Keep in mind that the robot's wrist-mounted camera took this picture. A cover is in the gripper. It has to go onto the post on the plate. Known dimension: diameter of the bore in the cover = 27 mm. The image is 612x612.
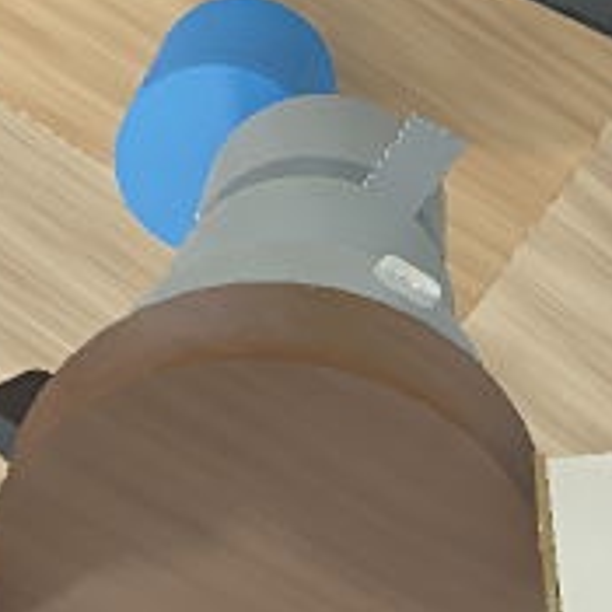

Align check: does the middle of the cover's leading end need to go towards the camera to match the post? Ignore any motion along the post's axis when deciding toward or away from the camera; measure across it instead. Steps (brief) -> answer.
Leading end at [325, 205], post at [217, 163]
Gap along the axis ≈ 1.0 mm
Pushed straight on, it lands at [326, 202]
Its miss has a component of 12.6 px away from the camera
Scale that way ≈ 7.42 px/mm
Offset = 12.6 / 7.42 = 1.7 mm
So: Yes

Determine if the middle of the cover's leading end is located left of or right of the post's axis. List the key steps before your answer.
Leading end at [325, 205], post at [217, 163]
Gap along the axis ≈ 1.0 mm
Pushed straight on, it lands at [326, 202]
Its miss has a component of 114.9 px right
Scale that way ≈ 7.98 px/mm
Offset = 114.9 / 7.98 = 14.4 mm
So: Right

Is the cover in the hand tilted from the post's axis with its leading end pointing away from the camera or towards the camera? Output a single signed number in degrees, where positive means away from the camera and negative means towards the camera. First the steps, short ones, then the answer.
If it were straight, the cover would be seen about 22° from end-on
It's seen about 25° from end-on
Its rear end leans 25 - 22 = 3° away from the camera, so its leading end points towards the camera
So: -3

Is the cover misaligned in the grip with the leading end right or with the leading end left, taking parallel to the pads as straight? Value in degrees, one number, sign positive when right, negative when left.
1

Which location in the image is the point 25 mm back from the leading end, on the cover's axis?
[311, 299]

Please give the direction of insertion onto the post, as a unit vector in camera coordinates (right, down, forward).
[0.00, -0.28, 0.96]

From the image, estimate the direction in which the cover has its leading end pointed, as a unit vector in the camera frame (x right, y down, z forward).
[0.00, -0.34, 0.94]

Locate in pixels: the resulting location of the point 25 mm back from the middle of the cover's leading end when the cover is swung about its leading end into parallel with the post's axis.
[311, 288]
